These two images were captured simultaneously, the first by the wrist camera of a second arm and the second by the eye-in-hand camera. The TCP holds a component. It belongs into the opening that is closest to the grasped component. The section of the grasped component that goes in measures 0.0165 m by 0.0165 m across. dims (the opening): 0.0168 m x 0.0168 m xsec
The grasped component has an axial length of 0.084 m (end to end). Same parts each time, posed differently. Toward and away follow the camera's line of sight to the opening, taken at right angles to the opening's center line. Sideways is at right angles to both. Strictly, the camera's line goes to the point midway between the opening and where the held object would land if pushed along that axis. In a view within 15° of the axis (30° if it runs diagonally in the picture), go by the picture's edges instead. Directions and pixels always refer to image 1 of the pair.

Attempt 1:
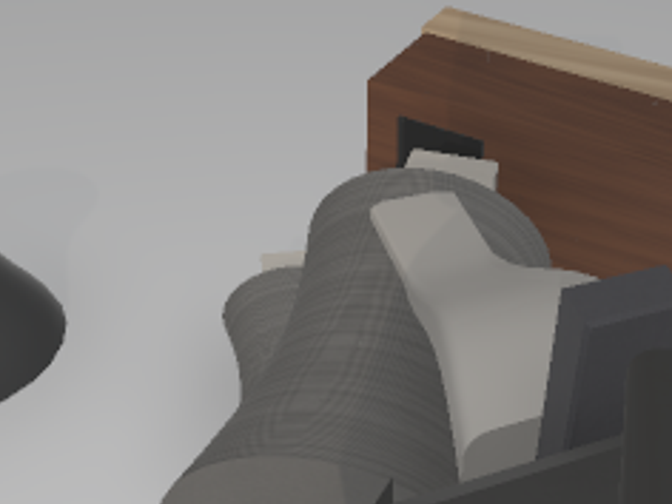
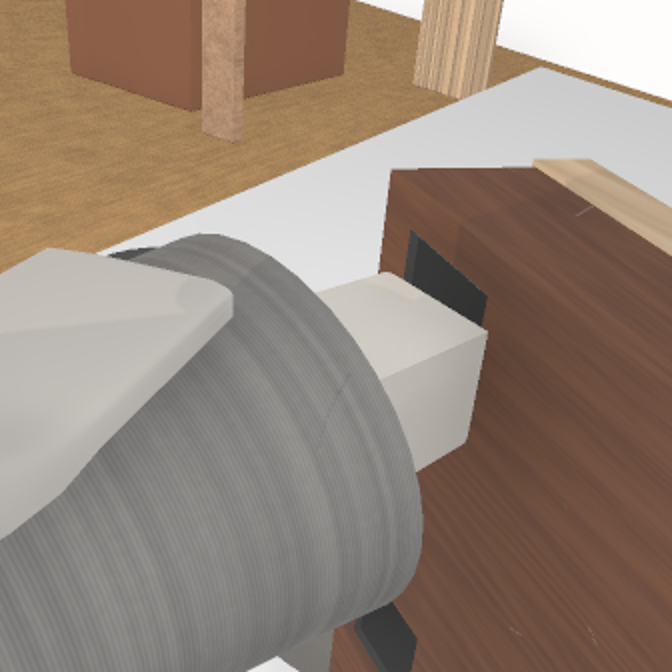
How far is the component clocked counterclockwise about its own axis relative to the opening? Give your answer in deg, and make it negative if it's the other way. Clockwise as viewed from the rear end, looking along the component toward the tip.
0
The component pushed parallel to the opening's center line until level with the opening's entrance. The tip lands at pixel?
(461, 180)

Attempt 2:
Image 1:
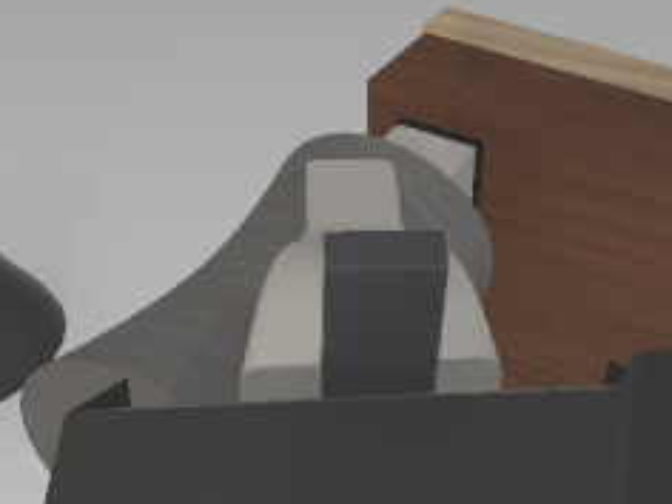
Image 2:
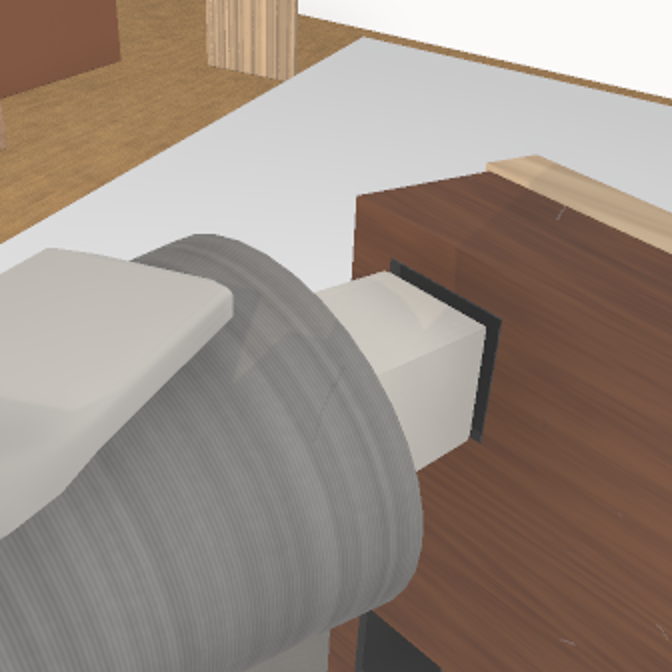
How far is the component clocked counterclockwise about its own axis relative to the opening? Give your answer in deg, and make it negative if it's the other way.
0
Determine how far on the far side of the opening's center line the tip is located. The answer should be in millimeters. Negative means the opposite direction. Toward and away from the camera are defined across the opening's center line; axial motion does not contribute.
+0.1
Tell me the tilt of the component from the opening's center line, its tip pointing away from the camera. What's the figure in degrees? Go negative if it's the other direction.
0
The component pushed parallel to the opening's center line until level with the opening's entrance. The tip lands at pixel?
(438, 168)

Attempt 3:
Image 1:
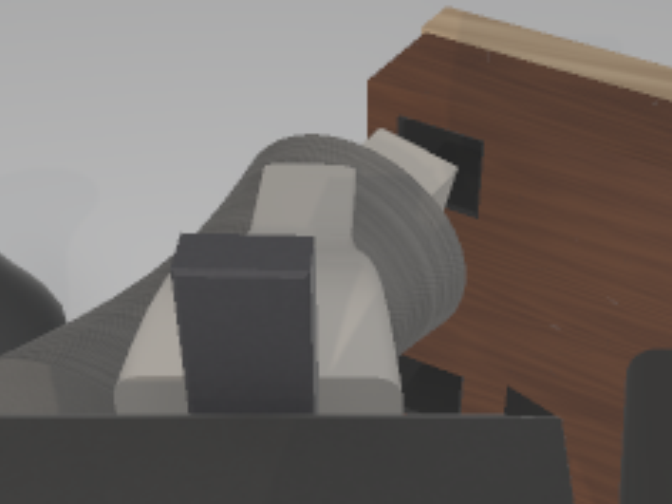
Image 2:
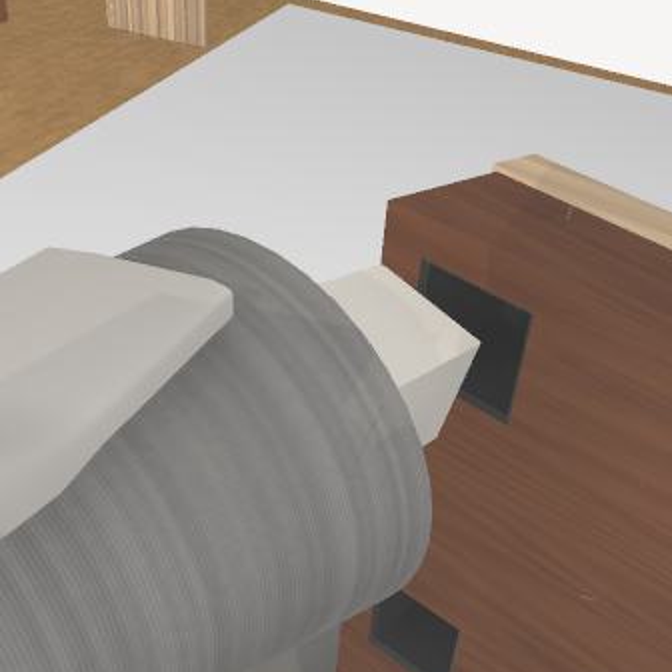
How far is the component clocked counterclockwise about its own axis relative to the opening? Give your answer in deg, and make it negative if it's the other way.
-12
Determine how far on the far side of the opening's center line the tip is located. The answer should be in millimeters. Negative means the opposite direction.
-0.4
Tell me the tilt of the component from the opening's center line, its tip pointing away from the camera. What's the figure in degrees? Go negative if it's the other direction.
+2
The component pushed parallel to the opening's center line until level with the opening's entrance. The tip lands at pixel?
(431, 158)

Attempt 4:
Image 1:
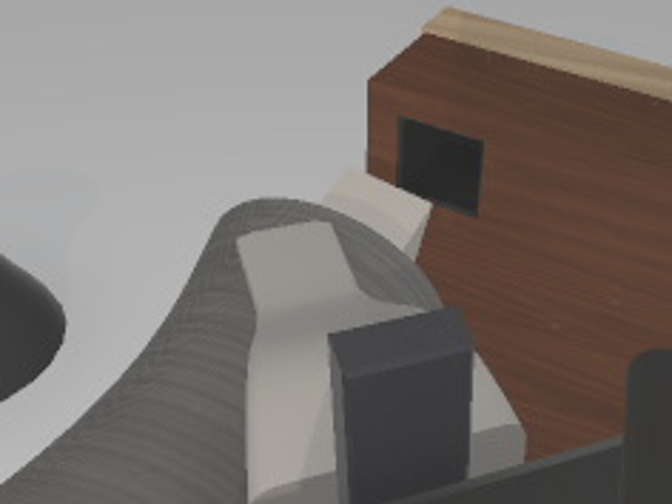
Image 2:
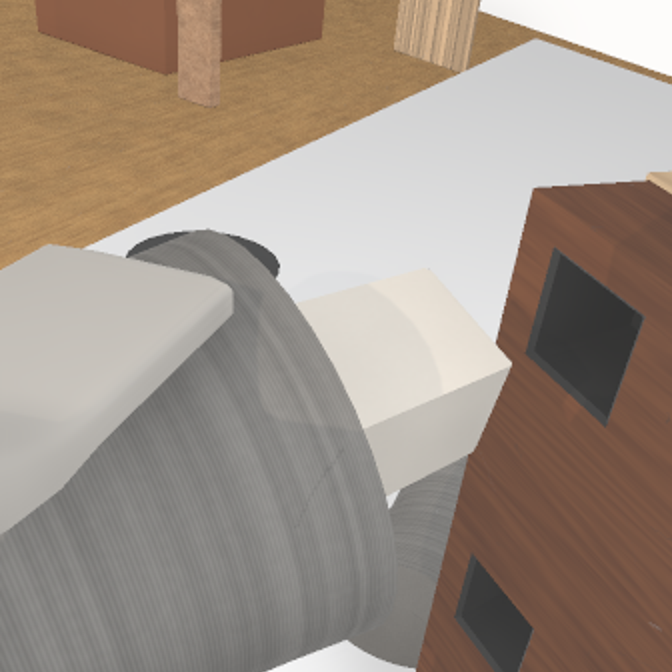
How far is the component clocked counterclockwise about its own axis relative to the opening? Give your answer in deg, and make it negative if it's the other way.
-12
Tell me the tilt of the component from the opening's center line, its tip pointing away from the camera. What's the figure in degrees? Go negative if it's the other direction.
-2
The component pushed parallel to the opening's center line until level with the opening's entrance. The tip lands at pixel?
(429, 165)

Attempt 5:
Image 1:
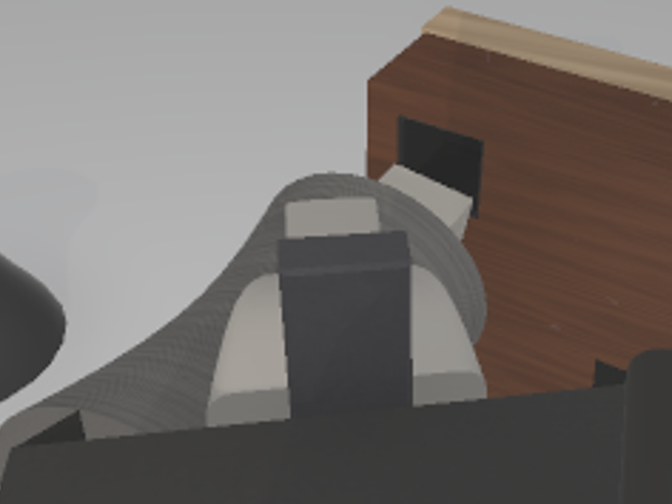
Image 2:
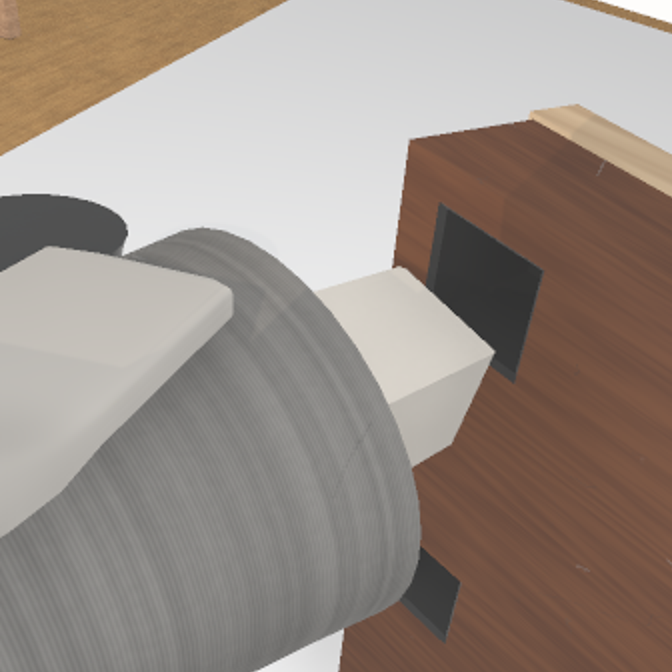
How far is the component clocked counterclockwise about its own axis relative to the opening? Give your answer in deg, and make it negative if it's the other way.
-9
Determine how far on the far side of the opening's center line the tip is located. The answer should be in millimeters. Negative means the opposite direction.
+2.7
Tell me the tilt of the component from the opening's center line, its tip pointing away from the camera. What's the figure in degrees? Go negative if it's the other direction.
+3
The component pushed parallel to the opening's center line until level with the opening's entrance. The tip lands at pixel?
(448, 189)

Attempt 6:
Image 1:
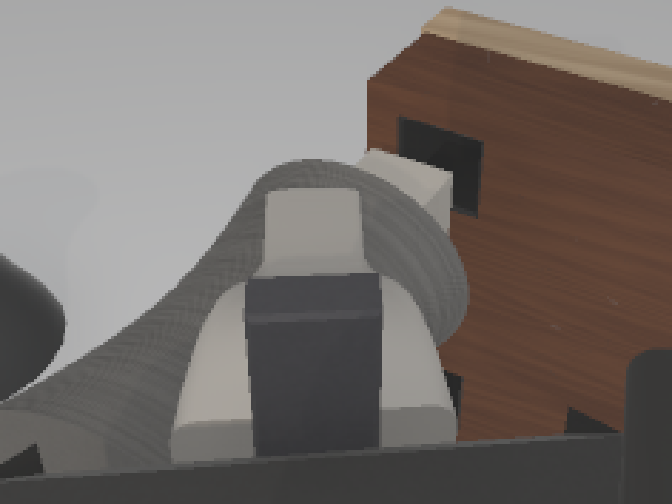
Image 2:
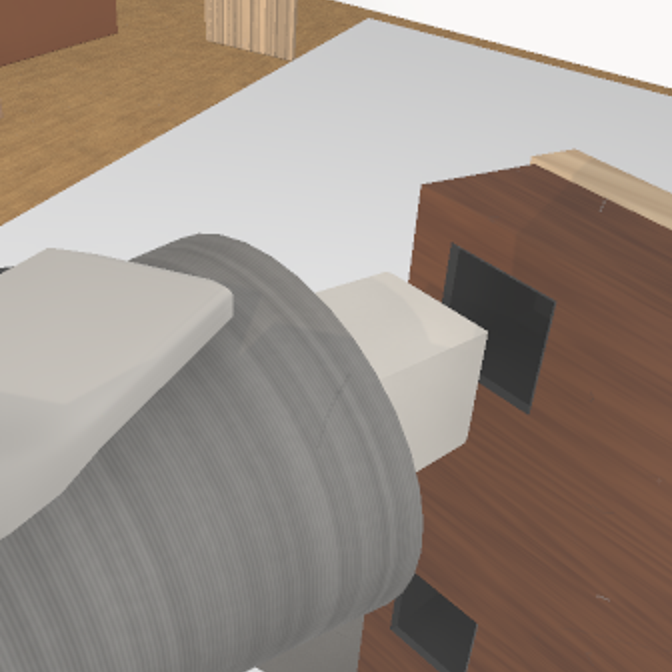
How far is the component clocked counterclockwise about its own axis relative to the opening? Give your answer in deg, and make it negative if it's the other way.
0
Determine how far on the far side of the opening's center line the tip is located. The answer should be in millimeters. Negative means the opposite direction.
0.0
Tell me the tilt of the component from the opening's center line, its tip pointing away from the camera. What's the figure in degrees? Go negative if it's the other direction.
0
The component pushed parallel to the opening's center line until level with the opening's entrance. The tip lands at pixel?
(438, 167)
